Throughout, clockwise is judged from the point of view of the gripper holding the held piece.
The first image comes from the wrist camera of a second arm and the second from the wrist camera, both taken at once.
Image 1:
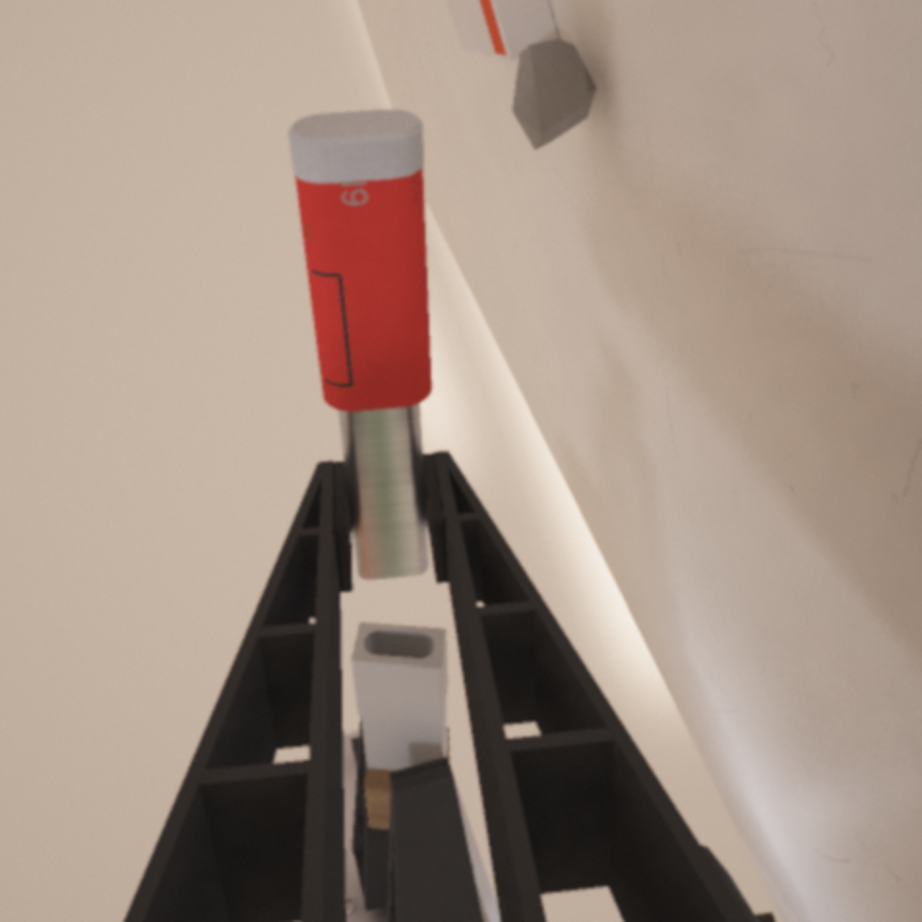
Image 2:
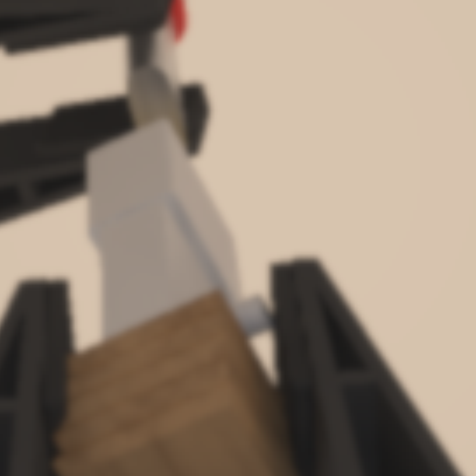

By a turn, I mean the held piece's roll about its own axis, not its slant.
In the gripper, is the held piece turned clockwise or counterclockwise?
counterclockwise

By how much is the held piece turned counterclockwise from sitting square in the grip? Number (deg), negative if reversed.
23
